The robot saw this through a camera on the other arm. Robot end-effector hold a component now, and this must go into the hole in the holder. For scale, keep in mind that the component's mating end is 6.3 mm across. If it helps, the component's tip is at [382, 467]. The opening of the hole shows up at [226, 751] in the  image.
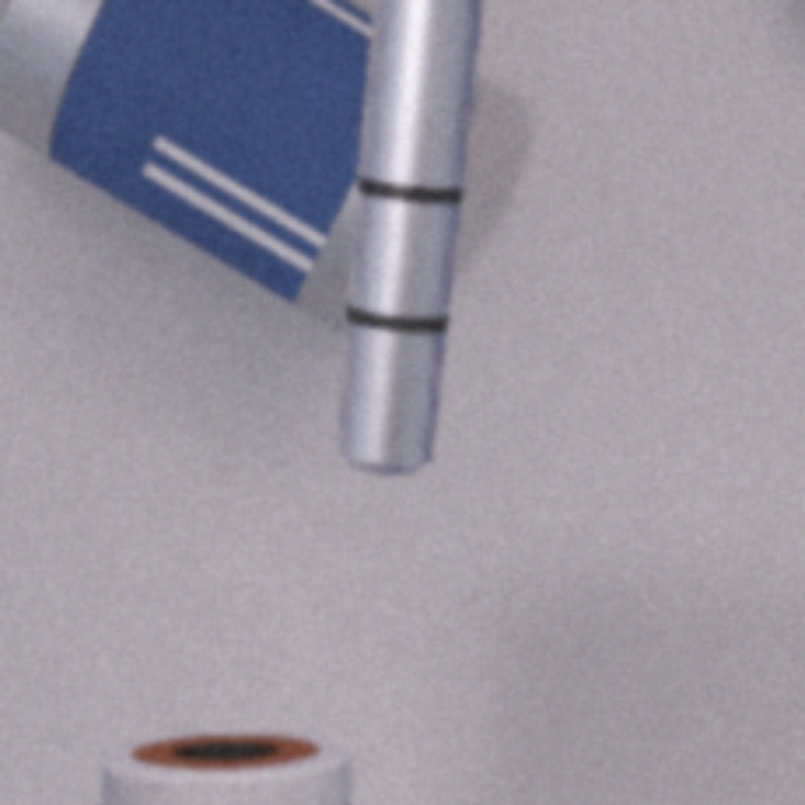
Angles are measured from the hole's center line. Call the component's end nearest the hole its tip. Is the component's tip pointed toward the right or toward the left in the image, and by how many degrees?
Toward the left, 6°

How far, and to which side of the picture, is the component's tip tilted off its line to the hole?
6° to the left

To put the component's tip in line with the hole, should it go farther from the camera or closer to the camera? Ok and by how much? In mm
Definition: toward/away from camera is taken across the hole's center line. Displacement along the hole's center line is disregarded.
closer, 4.3 mm

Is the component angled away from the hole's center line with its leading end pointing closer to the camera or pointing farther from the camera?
farther

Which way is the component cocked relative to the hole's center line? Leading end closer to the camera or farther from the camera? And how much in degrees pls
farther, 11 degrees

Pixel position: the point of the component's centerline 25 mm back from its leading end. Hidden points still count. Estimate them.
[424, 45]

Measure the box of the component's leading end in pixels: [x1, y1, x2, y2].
[348, 458, 416, 476]

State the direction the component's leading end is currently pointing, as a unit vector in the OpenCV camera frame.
[-0.10, 0.91, 0.40]

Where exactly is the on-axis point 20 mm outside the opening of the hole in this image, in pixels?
[216, 429]

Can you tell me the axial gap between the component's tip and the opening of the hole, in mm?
17.4 mm

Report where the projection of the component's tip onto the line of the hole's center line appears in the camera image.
[217, 471]

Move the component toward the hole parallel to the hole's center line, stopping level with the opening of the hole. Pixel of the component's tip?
[385, 736]
